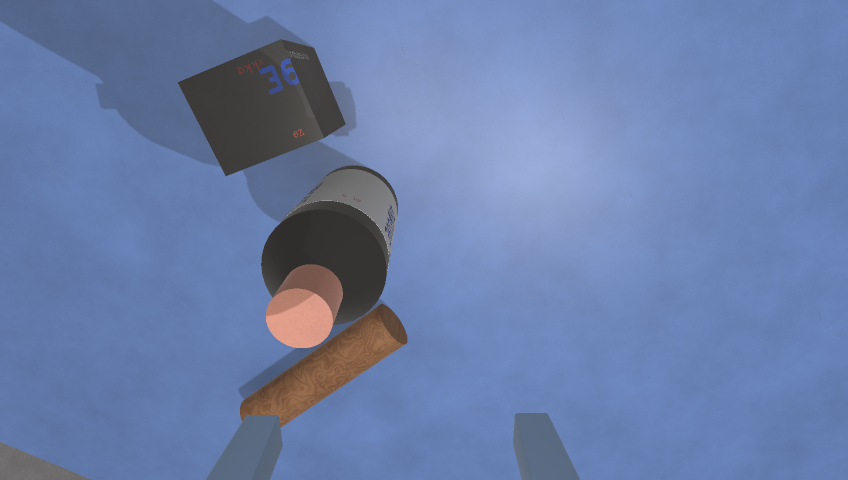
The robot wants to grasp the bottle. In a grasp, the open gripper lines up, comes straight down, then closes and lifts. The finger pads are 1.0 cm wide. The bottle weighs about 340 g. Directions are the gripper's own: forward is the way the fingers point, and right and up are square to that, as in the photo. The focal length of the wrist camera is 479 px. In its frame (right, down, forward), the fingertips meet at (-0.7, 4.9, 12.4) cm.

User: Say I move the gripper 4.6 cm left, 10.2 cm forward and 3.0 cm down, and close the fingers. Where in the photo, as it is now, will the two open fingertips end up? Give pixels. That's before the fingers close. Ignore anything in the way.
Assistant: (250, 333) and (375, 333)

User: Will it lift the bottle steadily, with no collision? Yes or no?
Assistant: No

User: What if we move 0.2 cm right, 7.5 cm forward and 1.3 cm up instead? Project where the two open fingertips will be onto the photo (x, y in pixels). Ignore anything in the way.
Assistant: (335, 271) and (487, 269)

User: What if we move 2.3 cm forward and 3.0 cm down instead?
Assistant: (310, 458) and (496, 456)

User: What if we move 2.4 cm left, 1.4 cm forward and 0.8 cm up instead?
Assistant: (206, 373) and (421, 372)

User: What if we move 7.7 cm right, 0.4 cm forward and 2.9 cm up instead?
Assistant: (588, 321) and (833, 319)
